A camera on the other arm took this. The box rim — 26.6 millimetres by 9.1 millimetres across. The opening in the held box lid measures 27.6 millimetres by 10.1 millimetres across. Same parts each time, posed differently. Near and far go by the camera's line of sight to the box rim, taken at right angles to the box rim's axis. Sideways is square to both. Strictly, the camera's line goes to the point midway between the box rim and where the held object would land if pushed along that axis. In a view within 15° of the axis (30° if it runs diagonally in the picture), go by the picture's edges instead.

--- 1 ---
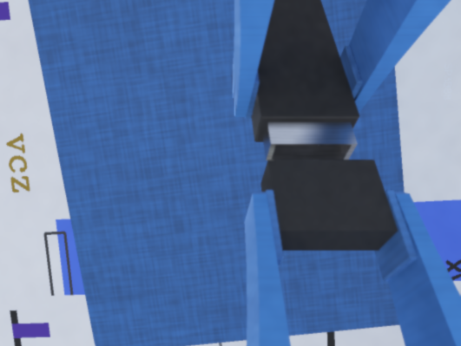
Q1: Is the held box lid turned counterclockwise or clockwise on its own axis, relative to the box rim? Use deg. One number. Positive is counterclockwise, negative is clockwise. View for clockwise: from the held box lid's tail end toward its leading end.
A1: 0

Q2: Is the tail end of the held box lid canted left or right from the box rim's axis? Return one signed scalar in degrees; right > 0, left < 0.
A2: 0
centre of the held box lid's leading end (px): (314, 171)
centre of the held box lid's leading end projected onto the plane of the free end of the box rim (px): (310, 152)
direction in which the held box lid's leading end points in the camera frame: [0.00, -0.80, 0.60]
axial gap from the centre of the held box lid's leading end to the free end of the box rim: 0.72 cm

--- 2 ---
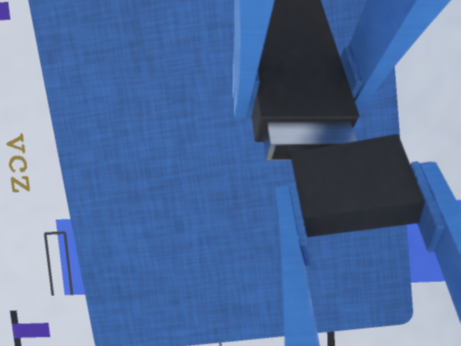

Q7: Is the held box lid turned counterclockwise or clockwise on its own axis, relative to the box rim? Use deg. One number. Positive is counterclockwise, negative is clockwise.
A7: 18

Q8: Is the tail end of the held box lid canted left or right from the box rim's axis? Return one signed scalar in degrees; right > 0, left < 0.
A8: 0
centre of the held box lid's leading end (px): (342, 155)
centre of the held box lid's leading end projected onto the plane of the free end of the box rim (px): (341, 151)
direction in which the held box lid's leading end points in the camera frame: [0.00, -0.80, 0.60]
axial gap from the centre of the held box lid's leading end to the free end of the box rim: 0.12 cm

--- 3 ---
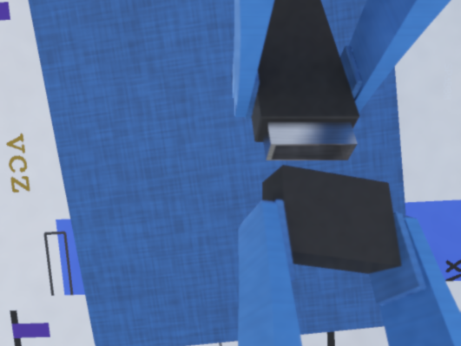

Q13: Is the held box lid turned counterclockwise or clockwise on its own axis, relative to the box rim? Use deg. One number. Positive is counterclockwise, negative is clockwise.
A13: -13

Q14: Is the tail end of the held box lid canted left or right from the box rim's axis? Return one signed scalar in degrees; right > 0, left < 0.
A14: -8
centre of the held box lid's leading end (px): (323, 181)
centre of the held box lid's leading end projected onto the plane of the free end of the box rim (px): (313, 140)
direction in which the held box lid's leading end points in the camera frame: [0.08, -0.89, 0.45]
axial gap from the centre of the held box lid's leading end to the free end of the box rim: 1.47 cm

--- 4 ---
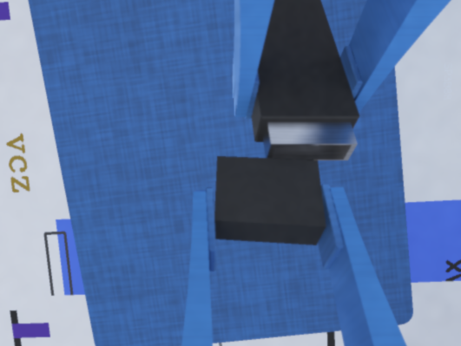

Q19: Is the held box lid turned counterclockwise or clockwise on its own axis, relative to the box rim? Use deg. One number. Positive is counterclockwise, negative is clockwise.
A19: 4

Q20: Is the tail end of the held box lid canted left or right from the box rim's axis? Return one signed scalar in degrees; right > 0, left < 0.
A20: -5
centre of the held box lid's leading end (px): (264, 168)
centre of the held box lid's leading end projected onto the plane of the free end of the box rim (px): (264, 164)
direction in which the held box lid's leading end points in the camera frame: [0.09, -0.80, 0.59]
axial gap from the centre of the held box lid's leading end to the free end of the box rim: 0.16 cm

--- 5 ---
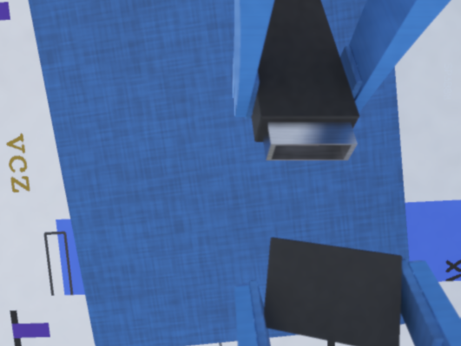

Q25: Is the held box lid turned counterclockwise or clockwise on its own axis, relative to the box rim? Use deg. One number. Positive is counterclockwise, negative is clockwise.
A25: 15

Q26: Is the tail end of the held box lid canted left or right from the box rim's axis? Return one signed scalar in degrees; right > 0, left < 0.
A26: -16
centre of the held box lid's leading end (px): (331, 245)
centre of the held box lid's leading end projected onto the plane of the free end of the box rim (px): (309, 148)
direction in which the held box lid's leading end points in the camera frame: [0.14, -0.97, 0.20]
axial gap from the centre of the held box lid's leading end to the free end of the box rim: 3.17 cm

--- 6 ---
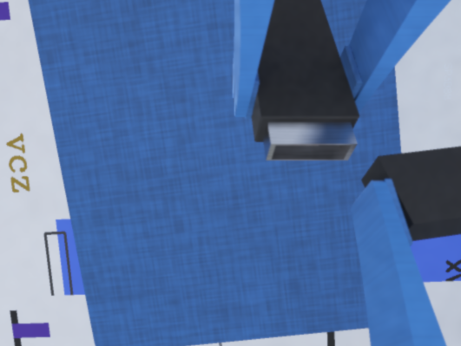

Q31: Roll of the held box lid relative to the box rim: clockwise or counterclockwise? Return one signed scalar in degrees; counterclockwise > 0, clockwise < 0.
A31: -1

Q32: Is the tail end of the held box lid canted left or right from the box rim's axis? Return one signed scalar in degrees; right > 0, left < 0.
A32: 8
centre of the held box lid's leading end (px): (415, 162)
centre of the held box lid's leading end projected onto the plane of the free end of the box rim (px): (412, 155)
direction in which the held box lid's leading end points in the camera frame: [-0.15, -0.79, 0.59]
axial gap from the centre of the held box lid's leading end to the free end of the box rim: 0.25 cm

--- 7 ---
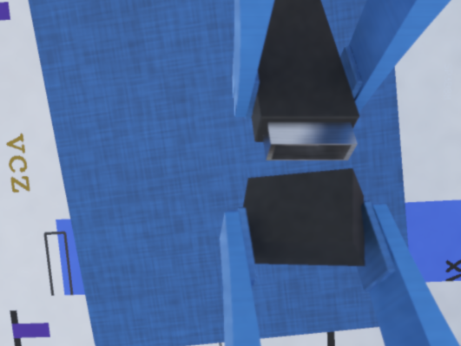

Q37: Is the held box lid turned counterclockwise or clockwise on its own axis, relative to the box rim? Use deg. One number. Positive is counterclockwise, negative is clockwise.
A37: 30

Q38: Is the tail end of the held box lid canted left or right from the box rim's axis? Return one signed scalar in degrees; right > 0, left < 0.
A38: -13
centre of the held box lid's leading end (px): (304, 185)
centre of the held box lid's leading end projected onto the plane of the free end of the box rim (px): (298, 156)
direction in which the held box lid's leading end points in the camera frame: [0.25, -0.76, 0.60]
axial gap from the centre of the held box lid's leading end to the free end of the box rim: 1.07 cm

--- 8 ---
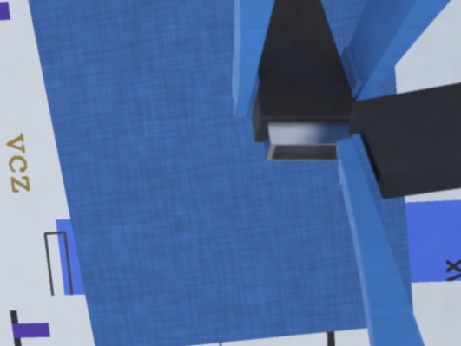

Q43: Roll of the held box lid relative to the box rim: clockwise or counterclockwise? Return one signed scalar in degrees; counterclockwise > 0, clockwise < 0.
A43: 13

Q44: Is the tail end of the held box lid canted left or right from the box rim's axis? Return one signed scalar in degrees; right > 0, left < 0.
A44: 2
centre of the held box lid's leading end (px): (410, 106)
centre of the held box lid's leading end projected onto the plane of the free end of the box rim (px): (408, 102)
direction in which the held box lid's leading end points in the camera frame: [-0.05, -0.81, 0.59]
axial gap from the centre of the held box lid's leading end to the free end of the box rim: 0.15 cm
